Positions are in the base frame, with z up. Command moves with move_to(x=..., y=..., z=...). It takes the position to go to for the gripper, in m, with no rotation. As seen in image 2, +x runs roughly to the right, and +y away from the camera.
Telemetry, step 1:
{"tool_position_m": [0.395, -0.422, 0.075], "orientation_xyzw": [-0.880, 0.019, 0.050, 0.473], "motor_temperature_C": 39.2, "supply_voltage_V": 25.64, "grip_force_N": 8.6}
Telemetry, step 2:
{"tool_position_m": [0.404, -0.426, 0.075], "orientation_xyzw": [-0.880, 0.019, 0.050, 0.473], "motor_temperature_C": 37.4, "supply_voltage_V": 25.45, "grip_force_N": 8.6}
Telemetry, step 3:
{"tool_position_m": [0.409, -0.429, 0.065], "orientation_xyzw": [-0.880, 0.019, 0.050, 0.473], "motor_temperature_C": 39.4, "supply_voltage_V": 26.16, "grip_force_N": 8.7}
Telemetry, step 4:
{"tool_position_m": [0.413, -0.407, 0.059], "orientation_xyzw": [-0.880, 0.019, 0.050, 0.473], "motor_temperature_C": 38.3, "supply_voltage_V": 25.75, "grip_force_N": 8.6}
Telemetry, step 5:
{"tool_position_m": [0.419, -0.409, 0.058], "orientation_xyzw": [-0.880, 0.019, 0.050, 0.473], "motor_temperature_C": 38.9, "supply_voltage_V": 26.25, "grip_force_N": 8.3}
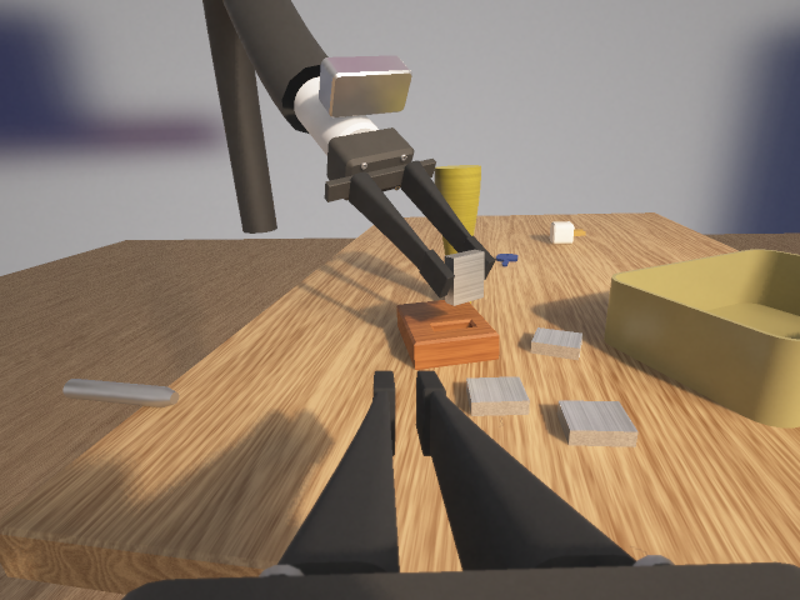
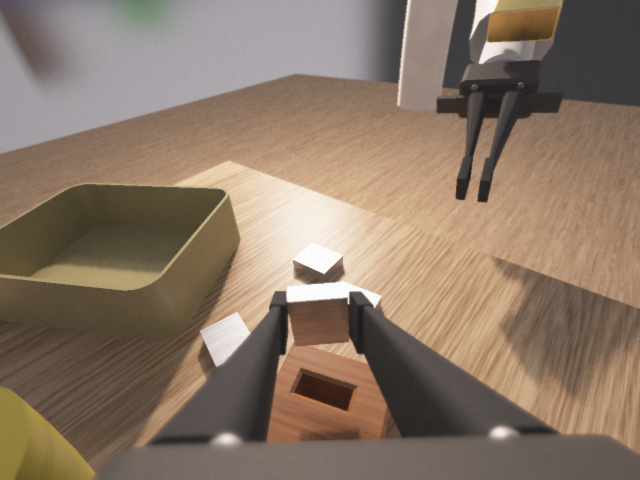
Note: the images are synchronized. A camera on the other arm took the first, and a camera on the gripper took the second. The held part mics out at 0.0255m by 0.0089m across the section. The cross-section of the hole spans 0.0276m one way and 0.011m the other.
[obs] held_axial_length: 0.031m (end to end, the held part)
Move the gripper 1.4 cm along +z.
move_to(x=0.419, y=-0.409, z=0.072)
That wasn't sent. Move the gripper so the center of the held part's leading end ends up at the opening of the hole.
move_to(x=0.418, y=-0.423, z=0.035)
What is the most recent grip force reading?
8.3 N
